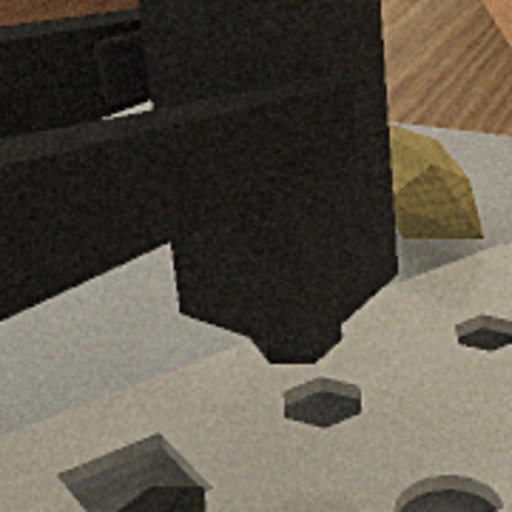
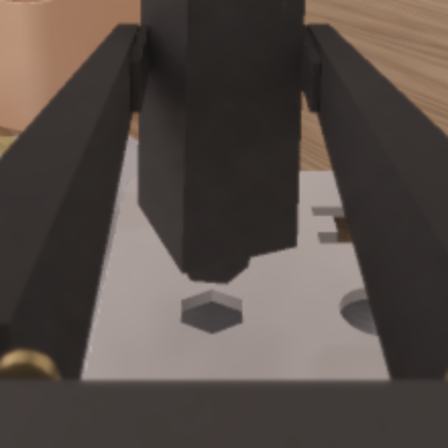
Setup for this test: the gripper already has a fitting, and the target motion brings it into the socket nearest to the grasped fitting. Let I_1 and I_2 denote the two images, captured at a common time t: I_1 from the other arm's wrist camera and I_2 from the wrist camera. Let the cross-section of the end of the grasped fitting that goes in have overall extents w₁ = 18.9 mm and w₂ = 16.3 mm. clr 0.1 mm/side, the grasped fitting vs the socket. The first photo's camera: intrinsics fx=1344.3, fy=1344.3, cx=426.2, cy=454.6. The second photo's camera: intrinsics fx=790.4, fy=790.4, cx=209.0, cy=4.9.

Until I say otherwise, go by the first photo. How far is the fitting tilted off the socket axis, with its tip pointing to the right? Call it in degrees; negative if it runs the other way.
1
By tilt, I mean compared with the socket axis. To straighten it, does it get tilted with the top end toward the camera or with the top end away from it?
Top away
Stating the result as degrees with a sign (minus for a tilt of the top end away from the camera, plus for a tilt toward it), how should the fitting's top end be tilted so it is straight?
-2°
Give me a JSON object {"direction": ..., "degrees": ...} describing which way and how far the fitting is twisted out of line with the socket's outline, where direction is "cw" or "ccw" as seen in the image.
{"direction": "ccw", "degrees": 23}
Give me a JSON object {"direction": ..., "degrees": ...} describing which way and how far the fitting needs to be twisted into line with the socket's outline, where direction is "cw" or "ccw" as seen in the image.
{"direction": "cw", "degrees": 23}
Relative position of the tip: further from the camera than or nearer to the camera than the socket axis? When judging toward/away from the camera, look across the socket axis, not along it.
Nearer
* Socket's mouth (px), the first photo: (322, 401)
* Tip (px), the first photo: (296, 341)
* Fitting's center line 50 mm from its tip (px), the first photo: (273, 111)
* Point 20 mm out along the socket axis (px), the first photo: (316, 321)
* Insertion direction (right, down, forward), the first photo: [0.01, 0.79, 0.62]
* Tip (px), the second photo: (212, 264)
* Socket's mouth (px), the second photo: (212, 310)
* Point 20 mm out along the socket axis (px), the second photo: (212, 243)
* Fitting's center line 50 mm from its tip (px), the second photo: (217, 80)
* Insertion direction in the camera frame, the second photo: [0.00, 0.97, 0.25]
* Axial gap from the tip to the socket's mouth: 17.3 mm
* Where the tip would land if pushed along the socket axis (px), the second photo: (212, 323)
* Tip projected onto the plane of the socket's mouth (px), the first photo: (302, 410)
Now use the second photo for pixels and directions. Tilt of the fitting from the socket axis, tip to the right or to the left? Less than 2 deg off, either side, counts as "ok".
ok
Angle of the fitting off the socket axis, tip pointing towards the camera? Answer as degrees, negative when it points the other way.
-1
